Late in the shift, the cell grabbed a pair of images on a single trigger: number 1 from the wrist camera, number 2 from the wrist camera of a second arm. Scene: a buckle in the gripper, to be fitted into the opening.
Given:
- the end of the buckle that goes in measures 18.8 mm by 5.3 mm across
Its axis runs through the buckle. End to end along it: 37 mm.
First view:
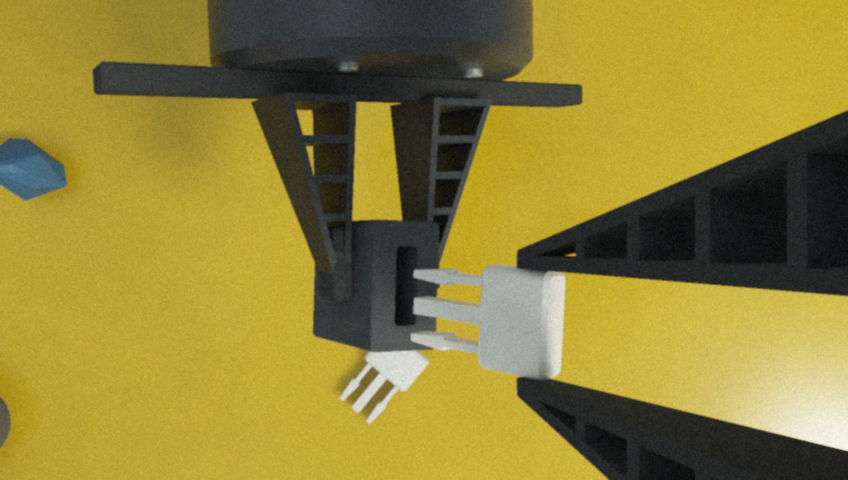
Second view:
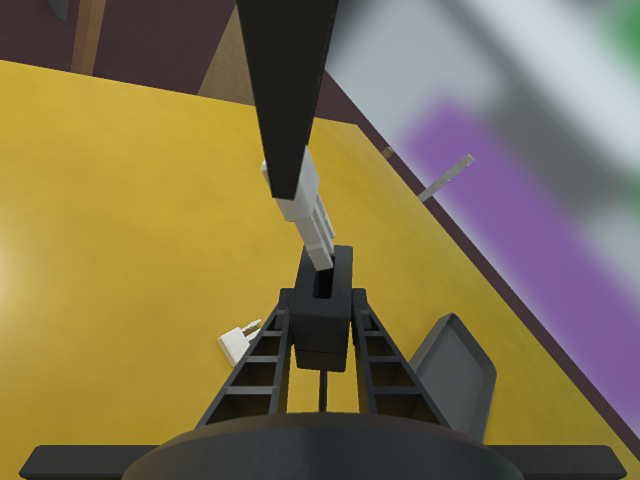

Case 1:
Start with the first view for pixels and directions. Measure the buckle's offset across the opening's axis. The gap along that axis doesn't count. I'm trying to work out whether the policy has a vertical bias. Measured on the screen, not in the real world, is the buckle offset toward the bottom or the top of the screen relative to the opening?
Bottom
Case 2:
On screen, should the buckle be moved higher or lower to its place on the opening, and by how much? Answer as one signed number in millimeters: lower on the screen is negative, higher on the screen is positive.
+4 mm
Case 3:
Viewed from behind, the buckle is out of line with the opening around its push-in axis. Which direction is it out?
Counterclockwise
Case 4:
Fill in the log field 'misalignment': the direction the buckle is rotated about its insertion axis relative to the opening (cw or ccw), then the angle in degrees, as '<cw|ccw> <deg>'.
ccw 2
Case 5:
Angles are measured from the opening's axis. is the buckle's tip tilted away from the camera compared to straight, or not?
no
